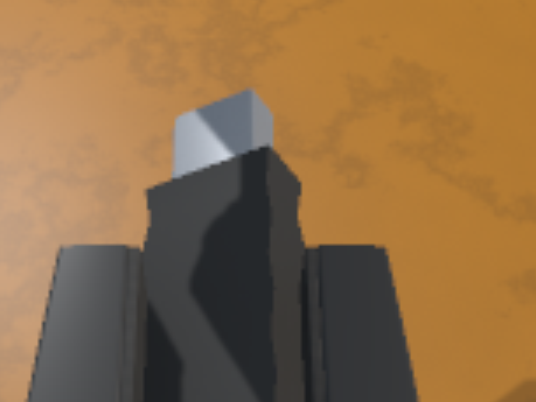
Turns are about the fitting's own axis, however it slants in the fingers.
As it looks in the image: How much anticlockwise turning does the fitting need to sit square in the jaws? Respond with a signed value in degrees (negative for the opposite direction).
-30.1
